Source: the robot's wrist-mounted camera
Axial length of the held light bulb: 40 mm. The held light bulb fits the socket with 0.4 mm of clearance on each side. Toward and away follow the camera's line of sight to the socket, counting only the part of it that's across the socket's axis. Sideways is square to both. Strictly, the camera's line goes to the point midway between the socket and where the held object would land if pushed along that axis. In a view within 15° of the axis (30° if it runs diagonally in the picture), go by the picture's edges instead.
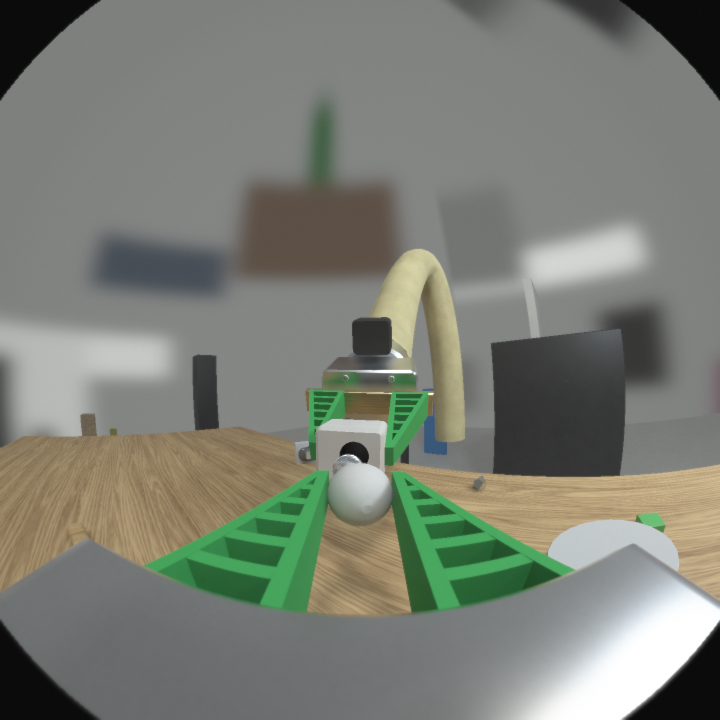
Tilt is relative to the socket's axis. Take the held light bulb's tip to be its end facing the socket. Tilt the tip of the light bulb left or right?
Right
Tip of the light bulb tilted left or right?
Left
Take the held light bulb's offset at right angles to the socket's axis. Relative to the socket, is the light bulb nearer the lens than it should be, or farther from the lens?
Farther
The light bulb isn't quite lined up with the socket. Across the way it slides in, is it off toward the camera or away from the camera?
away
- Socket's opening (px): (354, 455)
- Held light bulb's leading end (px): (347, 468)
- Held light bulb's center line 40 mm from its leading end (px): (367, 509)
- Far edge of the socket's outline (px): (346, 467)
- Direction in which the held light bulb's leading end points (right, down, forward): [-0.19, 0.05, 0.98]
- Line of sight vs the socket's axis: 19.5 deg
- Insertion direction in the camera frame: [0.16, 0.06, 0.99]
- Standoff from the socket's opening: 14 mm
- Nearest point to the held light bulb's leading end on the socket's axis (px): (348, 464)
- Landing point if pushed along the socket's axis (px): (353, 459)
